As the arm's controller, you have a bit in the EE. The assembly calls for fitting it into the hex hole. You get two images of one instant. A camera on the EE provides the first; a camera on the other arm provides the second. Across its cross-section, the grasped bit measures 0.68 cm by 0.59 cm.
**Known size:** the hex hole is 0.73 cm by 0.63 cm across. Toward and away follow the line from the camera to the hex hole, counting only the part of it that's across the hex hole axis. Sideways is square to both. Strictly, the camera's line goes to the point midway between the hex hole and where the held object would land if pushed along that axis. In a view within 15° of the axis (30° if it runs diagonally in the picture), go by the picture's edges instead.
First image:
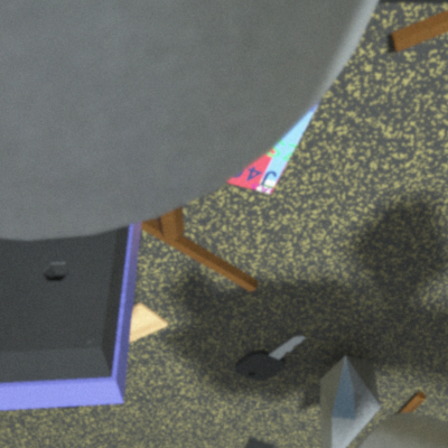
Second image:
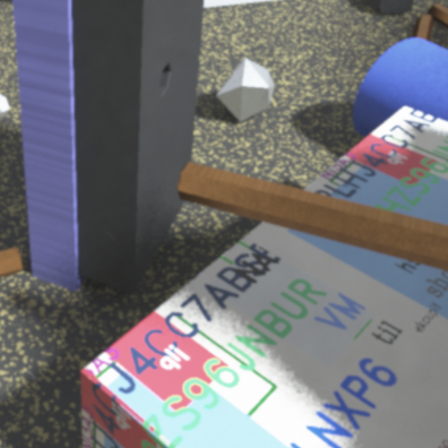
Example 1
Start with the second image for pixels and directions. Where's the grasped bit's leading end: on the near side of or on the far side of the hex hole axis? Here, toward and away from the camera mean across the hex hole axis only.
near side
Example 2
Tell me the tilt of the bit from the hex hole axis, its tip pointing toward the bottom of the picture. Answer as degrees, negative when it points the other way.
0.7
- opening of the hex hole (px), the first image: (56, 271)
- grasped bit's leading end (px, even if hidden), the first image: (172, 231)
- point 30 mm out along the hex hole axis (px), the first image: (24, 191)
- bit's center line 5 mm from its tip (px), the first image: (170, 218)
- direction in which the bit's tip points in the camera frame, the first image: [-0.04, 0.64, 0.77]
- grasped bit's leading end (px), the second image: (182, 180)
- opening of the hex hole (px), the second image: (165, 79)
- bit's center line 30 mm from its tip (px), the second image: (364, 226)
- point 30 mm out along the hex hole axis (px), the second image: (304, 108)
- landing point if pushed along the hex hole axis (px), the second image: (102, 158)
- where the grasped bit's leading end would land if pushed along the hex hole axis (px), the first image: (177, 269)
